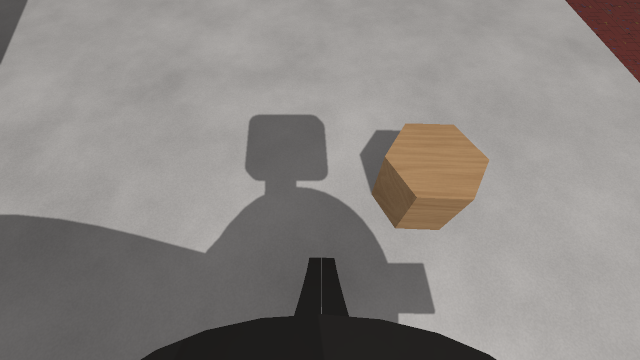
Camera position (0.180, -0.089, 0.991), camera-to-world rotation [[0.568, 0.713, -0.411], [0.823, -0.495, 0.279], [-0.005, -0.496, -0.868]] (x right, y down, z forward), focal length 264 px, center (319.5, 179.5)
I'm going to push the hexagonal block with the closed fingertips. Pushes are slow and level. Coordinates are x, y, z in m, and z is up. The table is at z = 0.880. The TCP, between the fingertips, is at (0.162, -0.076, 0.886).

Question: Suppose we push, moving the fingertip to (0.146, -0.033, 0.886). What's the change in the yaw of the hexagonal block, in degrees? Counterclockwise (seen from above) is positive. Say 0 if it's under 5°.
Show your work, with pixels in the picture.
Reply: The push goes from (321, 265) to (379, 180).
In the picture, it goes mostly up.
The center of mass is at (422, 179). Projected to the push's height, it's at (416, 189).
The push's line passes left of the center of mass.
Pushing up, left of the center of mass, turns it clockwise.
Answer: -22

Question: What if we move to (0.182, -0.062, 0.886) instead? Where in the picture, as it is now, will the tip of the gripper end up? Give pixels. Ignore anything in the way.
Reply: (383, 288)

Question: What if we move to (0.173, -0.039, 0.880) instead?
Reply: (406, 240)
